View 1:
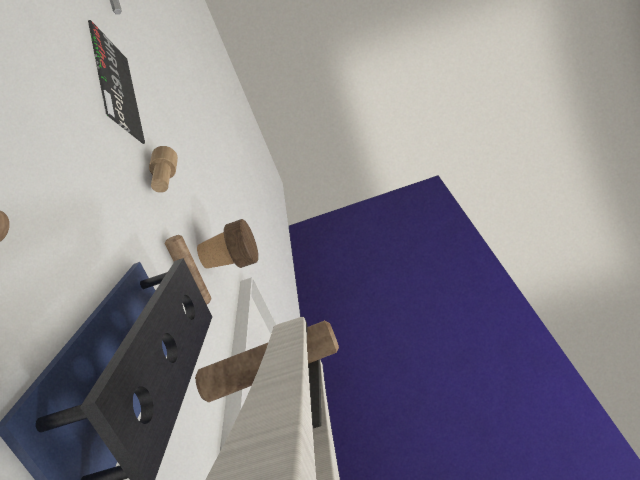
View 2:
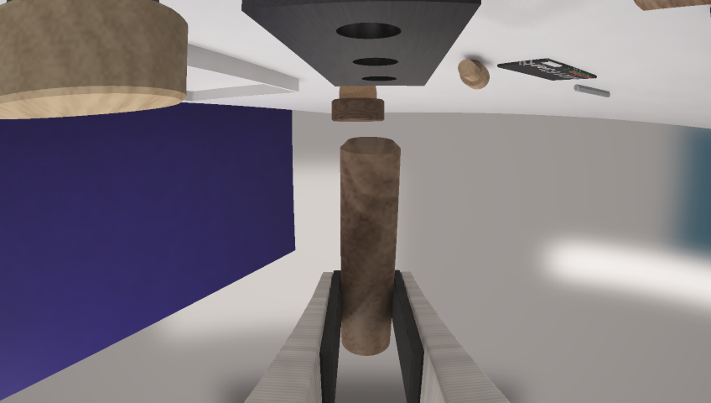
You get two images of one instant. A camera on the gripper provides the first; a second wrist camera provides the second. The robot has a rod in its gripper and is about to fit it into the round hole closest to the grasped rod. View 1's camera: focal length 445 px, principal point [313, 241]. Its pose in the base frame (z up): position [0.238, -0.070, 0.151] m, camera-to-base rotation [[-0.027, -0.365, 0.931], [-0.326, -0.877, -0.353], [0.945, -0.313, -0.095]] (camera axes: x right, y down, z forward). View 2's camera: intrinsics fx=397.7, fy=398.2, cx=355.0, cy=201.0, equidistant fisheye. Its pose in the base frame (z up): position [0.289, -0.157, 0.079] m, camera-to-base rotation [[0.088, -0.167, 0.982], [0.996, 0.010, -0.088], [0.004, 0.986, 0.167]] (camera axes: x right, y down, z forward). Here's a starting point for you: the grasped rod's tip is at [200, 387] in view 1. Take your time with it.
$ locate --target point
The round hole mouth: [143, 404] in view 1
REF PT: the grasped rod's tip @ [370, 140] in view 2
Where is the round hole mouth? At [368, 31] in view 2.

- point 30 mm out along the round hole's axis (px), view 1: [218, 381]
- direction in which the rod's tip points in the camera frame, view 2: [0.01, -0.94, -0.34]
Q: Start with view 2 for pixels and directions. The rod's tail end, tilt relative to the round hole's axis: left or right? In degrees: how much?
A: left, 1 degree
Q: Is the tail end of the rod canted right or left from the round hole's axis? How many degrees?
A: left, 1 degree
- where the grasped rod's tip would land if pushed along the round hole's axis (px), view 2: [370, 31]
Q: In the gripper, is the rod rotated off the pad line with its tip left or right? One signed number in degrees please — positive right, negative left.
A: 1
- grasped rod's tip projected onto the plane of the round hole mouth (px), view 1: [142, 404]
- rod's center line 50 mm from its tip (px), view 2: [365, 336]
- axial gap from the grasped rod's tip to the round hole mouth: 23.1 mm
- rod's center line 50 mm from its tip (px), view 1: [327, 337]
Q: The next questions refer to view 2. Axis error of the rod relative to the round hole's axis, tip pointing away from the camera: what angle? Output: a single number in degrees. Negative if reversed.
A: -10
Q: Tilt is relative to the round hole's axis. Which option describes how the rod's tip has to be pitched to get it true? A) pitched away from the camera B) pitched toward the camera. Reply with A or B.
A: A
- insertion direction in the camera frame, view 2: [0.00, -0.99, -0.17]
